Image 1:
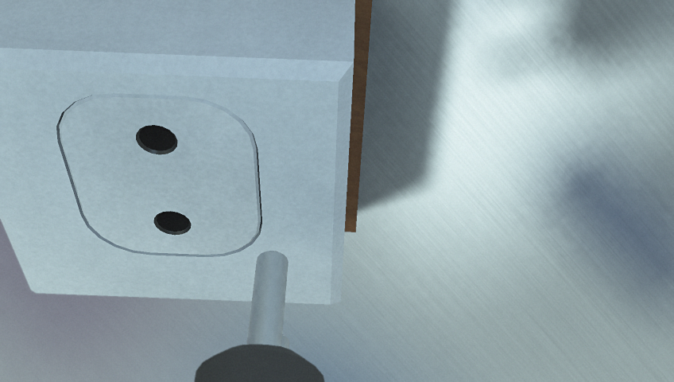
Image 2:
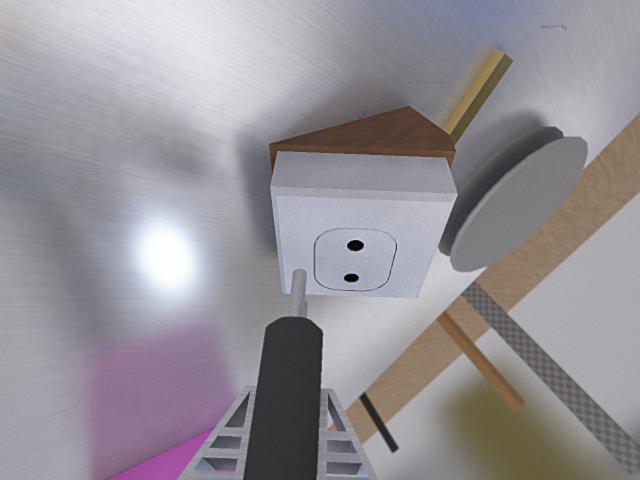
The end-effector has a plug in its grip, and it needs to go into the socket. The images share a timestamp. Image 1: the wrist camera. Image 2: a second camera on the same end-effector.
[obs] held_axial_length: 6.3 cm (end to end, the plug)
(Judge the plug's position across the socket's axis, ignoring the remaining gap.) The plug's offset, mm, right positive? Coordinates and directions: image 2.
-17.9 mm

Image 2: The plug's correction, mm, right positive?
17.9 mm

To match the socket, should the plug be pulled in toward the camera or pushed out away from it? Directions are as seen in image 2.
Pushed out

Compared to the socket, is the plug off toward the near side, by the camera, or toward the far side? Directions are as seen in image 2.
Toward the near side, 6.5 mm.

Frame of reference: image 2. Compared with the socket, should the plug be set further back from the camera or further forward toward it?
Further back

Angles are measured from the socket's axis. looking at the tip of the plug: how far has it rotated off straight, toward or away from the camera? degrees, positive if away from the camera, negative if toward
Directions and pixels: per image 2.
-4°

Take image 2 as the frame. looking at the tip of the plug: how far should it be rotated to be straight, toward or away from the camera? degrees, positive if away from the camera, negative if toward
+4°

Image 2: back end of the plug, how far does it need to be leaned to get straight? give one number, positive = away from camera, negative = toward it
-4°
